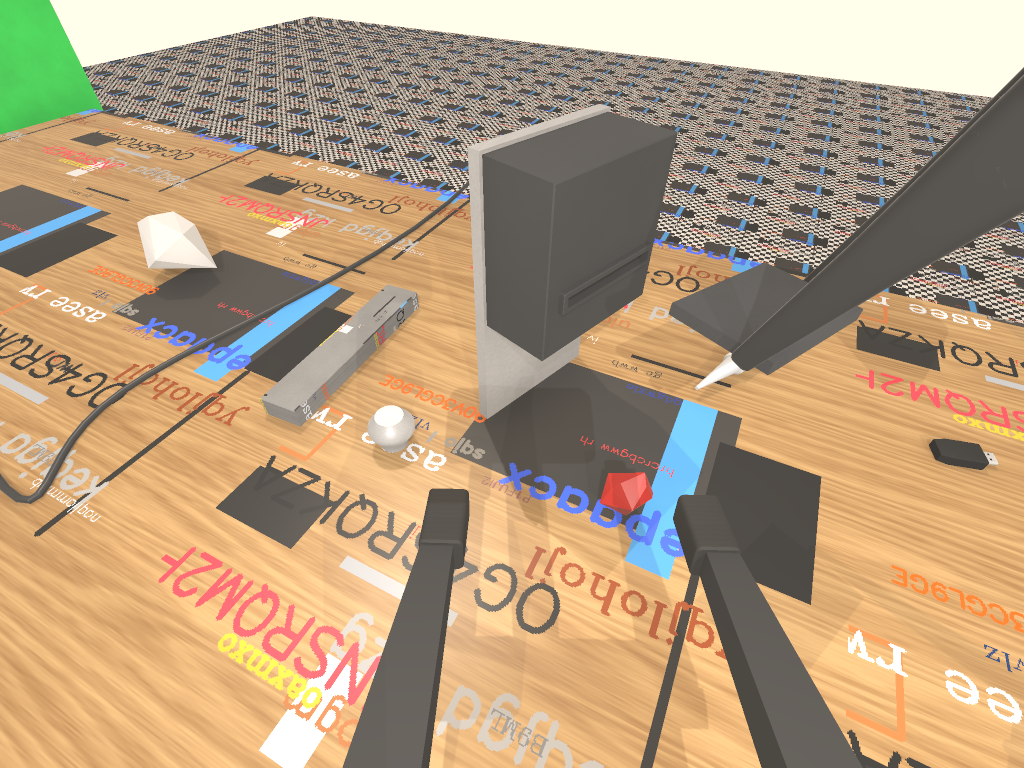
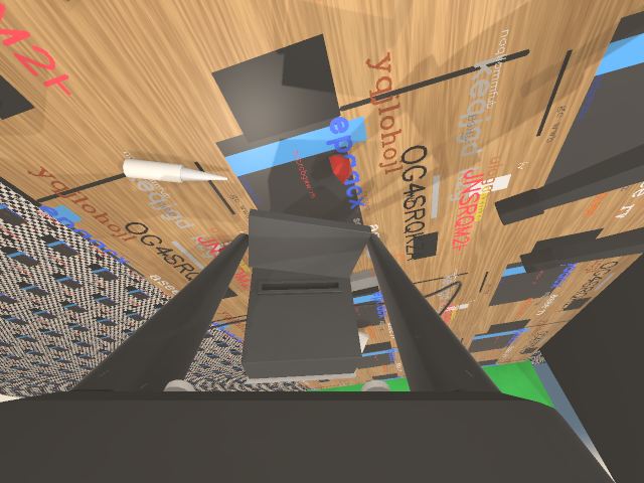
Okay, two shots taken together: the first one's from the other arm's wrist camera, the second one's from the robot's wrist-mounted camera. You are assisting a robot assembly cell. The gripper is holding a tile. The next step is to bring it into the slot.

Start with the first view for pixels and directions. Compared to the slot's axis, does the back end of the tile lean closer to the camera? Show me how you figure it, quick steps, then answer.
If it were straight, the tile would be seen about 73° from end-on
It's seen about 66° from end-on
Its back end leans 73 - 66 = 7° closer to the camera, so its leading end points farther from the camera
So: Yes

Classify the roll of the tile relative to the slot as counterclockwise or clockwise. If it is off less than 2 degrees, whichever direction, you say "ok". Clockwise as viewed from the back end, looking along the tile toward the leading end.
Clockwise

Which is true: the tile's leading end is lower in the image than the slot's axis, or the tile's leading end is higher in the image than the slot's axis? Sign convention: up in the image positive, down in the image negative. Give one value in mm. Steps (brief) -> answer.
Leading end at (719, 286), slot at (610, 277)
Gap along the axis ≈ 50.9 mm
Pushed straight in, it lands at (617, 240)
Its miss has a component of 36.0 px up in the image
Scale that way ≈ 2.26 px/mm
Offset = 36.0 / 2.26 = 15.9 mm
So: 15.9

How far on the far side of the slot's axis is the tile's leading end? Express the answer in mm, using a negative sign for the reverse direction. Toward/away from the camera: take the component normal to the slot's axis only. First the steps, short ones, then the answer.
The first view: leading end at (719, 286), slot at (610, 277)
The second view: leading end at (300, 269), slot at (300, 286)
Let g be the gap along the axis, d the offset away from the first view's camera, and s the offset downward in the first view
s ≈ -15.9 mm
In the first view it looks 40.3 mm out along the axis: 0.89 g + 0.46 d + 0.02 s = 40.3
In the second view it looks -0.1 mm across the axis (right is positive): -0.84 d + 0.54 s = -0.1
Solving: g = 50.9 mm, d = -10.1 mm
So: -10.1

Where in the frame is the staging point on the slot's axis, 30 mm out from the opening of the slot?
(664, 304)

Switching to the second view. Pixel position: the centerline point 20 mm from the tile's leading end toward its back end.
(305, 249)

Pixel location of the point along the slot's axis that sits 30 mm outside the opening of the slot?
(300, 264)

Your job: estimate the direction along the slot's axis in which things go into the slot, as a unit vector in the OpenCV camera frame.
[-0.06, 0.65, 0.76]

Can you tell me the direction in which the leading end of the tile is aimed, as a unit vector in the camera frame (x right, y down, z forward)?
[-0.20, 0.64, 0.74]

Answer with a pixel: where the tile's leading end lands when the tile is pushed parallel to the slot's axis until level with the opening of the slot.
(300, 307)
